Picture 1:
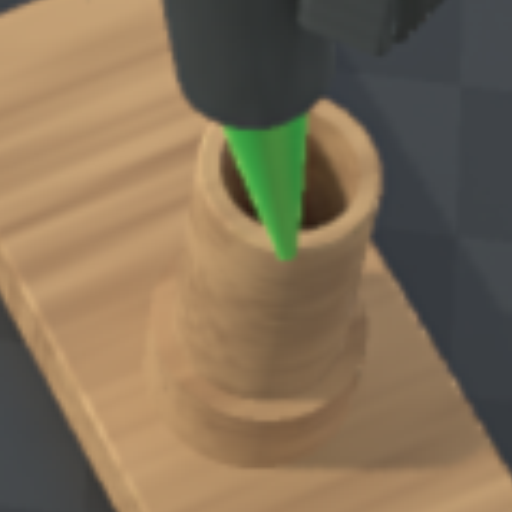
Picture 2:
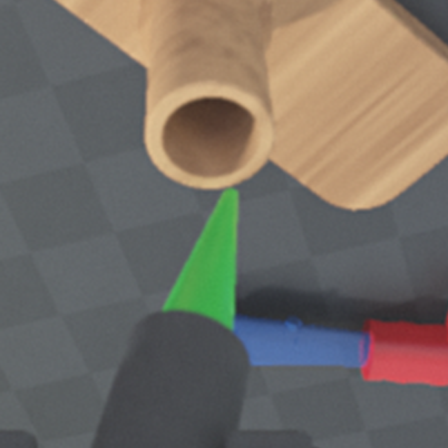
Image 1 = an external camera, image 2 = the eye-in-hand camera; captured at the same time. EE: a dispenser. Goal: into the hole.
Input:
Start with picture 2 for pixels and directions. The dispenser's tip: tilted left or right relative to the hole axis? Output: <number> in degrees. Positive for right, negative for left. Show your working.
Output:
Tip at (230, 194)
30 mm back along its center line: (186, 364)
If it were straight, that would be at (243, 369)
The difference has a component of 57.0 px left
At about 9.27 px/mm, that's 57.0 / 9.27 = 6.1 mm
Its rear end leans asin(6.1 / 30) = 12° that way, so its tip points right
Answer: 12
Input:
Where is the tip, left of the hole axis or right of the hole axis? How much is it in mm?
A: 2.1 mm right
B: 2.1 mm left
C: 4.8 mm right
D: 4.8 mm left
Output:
A
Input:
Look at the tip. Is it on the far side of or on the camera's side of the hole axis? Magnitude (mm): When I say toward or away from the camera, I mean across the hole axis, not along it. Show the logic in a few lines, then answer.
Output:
Picture 2: tip at (230, 194), hole at (210, 138)
Picture 1: tip at (287, 252), hole at (289, 169)
Let g be the gap along the axis, d the offset away from picture 2's camera, and s the offset to the right in picture 2
s ≈ 2.1 mm
In picture 2 it looks 7.5 mm out along the axis: 0.58 g + 0.82 d - 0.01 s = 7.5
In picture 1 it looks -7.2 mm out along the axis: 0.5 g - 0.86 d - 0.09 s = -7.2
Solving: g = 0.8 mm, d = 8.6 mm
Answer: far side, 8.6 mm
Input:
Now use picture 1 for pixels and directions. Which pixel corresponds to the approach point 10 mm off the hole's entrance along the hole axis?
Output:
(301, 113)
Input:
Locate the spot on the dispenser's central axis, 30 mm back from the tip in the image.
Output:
(254, 55)
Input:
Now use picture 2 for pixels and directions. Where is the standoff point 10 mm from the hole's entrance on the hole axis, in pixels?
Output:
(213, 186)
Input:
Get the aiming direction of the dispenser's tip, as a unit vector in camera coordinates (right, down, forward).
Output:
[0.21, -0.49, 0.84]
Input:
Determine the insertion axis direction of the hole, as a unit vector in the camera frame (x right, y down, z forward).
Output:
[0.00, -0.51, 0.86]
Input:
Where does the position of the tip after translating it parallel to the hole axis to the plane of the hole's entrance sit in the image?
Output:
(230, 190)
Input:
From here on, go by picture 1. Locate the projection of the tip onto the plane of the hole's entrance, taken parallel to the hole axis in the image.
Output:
(286, 256)
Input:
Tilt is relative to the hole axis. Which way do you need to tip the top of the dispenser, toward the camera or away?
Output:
toward
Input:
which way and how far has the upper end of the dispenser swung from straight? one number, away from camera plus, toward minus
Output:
+2°
